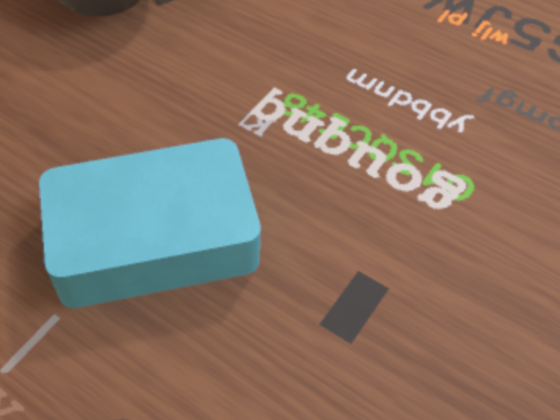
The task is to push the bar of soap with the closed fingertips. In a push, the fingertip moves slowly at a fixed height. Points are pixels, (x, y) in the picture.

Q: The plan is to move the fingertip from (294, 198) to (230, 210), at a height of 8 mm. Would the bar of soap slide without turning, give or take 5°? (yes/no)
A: yes
